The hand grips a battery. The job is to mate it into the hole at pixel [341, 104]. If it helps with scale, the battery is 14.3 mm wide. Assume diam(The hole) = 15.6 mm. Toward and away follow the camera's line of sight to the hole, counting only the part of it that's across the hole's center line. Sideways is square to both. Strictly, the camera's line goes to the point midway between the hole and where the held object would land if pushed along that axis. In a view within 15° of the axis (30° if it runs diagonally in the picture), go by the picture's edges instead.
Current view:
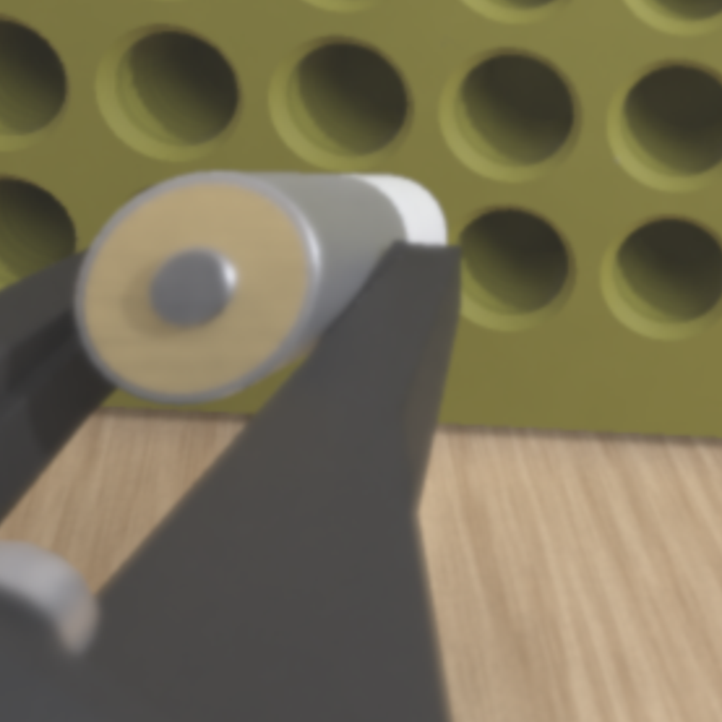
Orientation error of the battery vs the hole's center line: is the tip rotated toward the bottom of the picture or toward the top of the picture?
Down

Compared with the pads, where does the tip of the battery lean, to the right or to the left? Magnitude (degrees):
Left, 9°

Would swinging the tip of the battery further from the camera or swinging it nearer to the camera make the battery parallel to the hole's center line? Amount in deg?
Nearer, 24°

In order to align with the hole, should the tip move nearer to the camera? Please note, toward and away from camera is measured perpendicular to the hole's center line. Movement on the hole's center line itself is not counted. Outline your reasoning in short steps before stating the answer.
Tip at (378, 241), hole at (341, 104)
Gap along the axis ≈ 19.2 mm
Pushed straight in, it lands at (438, 170)
Its miss has a component of 15.3 px nearer to the camera
Scale that way ≈ 7.31 px/mm
Offset = 15.3 / 7.31 = 2.1 mm
Answer: No

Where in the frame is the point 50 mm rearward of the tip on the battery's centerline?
(197, 286)

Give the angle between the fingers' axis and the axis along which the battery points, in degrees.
31°

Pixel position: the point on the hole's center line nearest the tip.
(264, 165)

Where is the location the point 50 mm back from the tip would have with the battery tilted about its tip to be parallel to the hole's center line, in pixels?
(58, 623)

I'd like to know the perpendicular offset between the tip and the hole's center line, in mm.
14.9 mm
